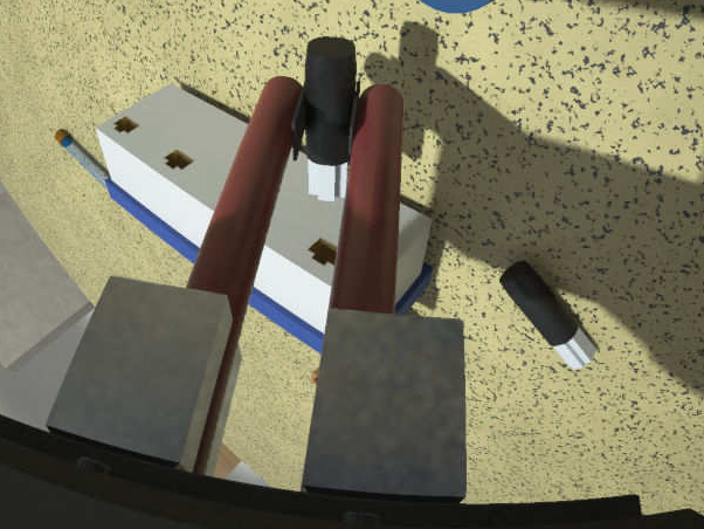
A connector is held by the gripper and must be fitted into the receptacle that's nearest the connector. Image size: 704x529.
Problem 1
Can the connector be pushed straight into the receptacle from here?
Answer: Not yet. Roll the connector 30 degrees clockwise, as seen from its back end. Then guide it straight in.
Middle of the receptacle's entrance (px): (327, 251)
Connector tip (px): (328, 189)
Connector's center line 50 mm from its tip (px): (331, 50)
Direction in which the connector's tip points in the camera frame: [-0.03, 0.79, 0.62]
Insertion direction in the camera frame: [-0.03, 0.79, 0.62]
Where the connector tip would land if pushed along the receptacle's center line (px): (327, 251)
